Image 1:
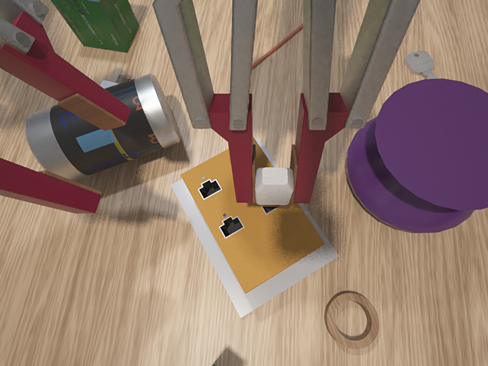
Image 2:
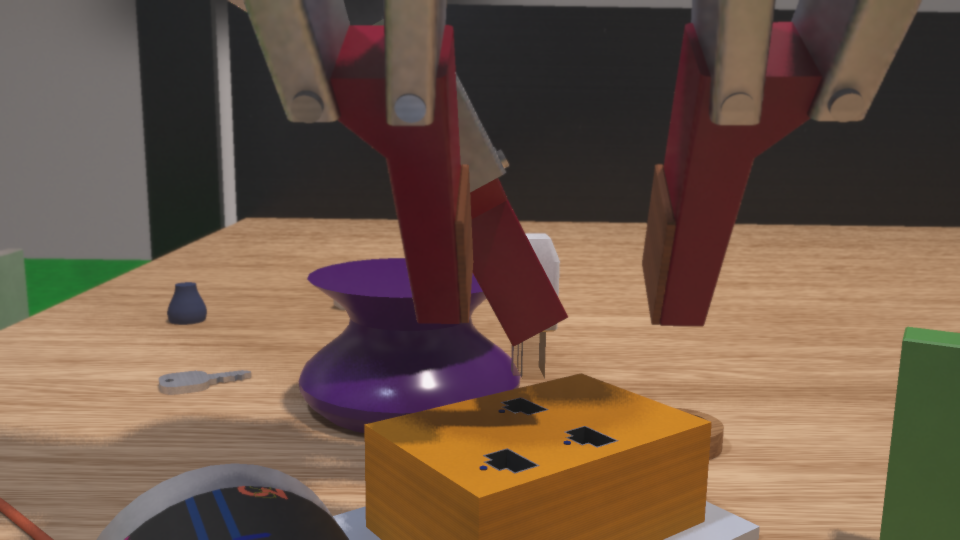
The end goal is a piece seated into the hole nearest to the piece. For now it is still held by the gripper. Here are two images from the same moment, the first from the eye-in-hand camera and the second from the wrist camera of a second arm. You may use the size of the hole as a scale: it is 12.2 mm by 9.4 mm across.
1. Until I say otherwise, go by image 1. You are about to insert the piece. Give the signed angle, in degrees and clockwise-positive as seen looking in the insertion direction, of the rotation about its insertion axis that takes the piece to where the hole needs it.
-32°
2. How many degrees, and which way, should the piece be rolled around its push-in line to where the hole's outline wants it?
32° counterclockwise.
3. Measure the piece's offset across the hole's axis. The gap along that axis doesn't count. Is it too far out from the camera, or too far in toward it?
Too far in toward the camera, 1.6 mm.
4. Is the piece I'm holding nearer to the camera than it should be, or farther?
It's nearer than it should be.
